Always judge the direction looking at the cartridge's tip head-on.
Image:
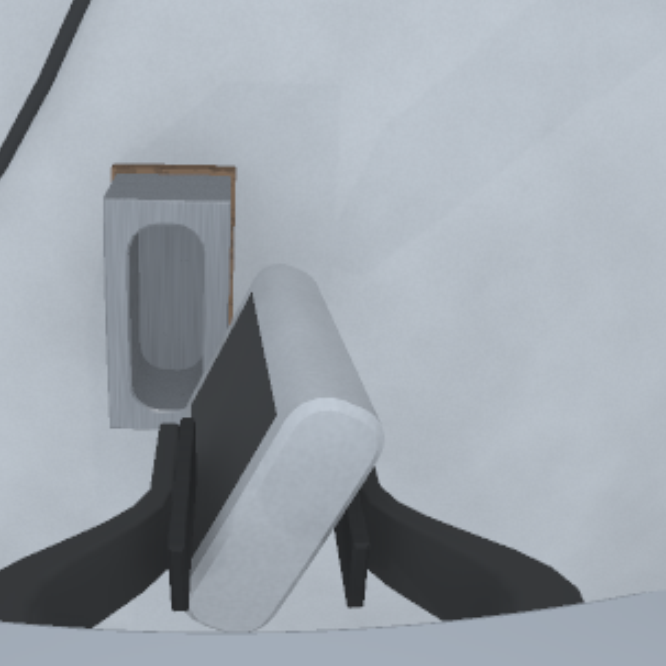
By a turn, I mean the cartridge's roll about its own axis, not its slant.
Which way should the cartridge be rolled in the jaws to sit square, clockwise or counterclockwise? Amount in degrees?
clockwise, 27 degrees
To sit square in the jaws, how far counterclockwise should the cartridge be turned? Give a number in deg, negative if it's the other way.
-27
